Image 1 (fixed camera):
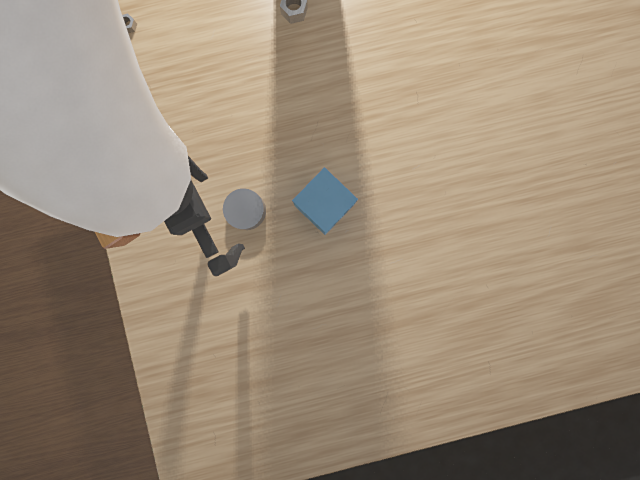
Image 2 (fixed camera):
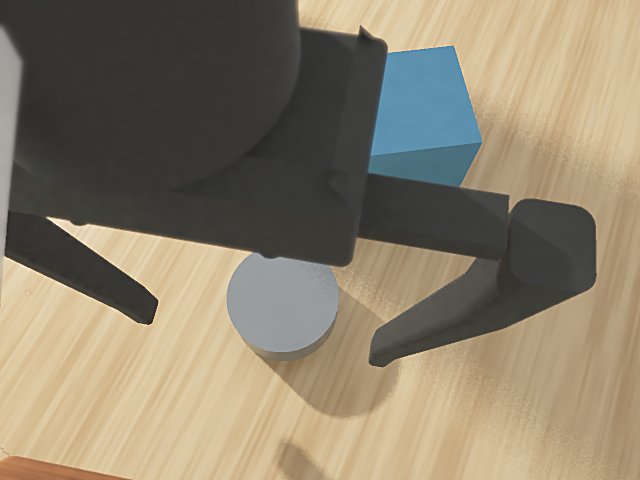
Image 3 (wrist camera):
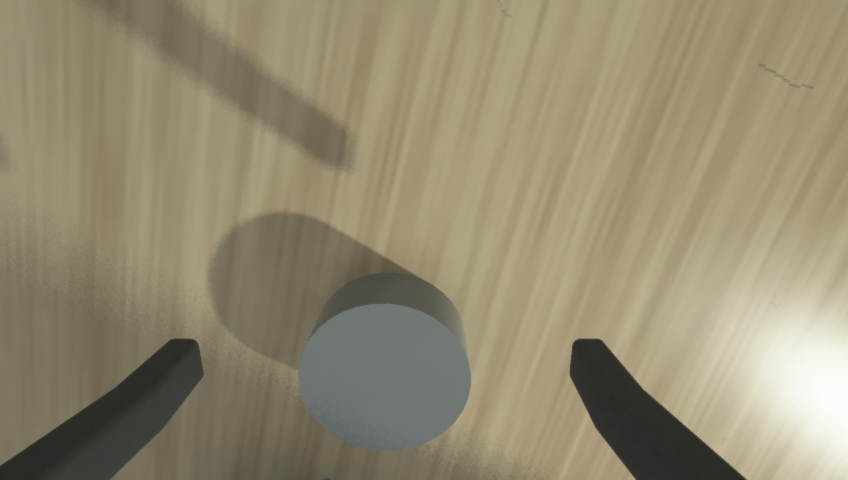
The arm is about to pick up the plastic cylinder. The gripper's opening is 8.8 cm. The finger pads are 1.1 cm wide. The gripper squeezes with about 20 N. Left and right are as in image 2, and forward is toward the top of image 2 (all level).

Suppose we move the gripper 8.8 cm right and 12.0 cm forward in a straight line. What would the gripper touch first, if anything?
The plastic cube
